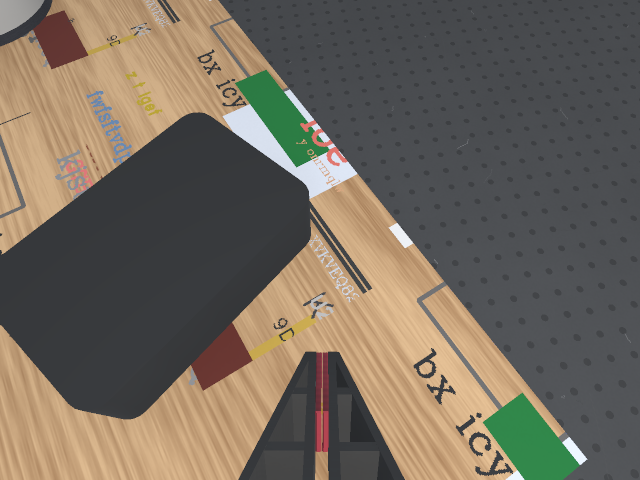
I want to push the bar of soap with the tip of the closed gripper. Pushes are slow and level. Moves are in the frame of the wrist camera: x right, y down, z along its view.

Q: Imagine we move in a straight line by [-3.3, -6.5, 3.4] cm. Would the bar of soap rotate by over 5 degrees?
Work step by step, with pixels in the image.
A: The push goes from [322, 370] to [235, 170].
In the image, it goes mostly up.
The center of mass is at [165, 254].
The push's line passes right of the center of mass.
Pushing up, right of the center of mass, turns it counterclockwise.
Answer: Yes
